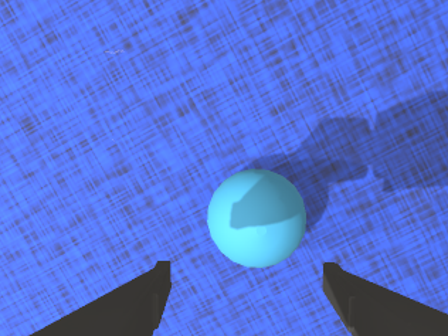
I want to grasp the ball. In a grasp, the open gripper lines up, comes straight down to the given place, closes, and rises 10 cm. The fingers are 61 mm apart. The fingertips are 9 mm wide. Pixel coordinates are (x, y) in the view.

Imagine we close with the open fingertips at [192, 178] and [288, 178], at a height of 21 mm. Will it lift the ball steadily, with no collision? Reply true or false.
false
